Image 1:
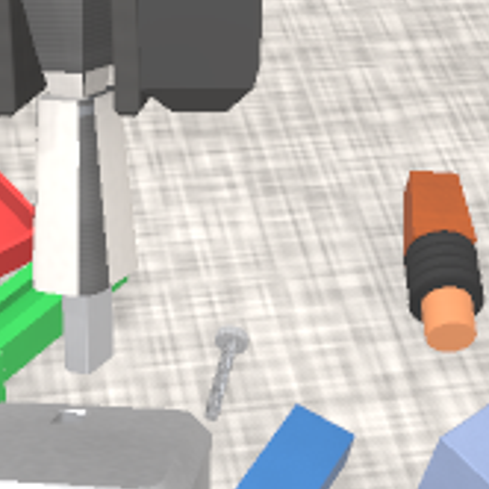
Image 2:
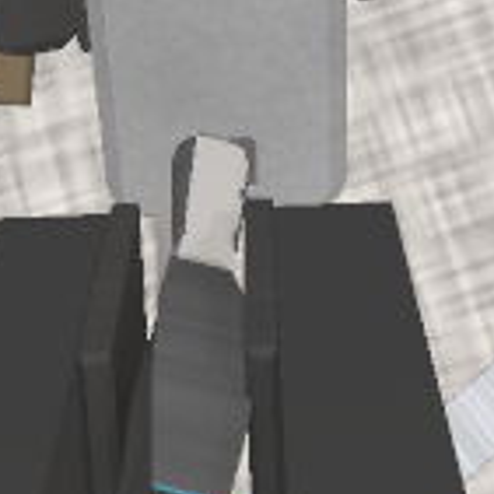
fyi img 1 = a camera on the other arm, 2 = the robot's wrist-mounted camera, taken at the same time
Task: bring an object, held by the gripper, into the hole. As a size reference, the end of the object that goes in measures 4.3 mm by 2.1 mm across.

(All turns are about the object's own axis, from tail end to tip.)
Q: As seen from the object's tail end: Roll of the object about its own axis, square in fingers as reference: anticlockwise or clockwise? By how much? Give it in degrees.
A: clockwise, 18°
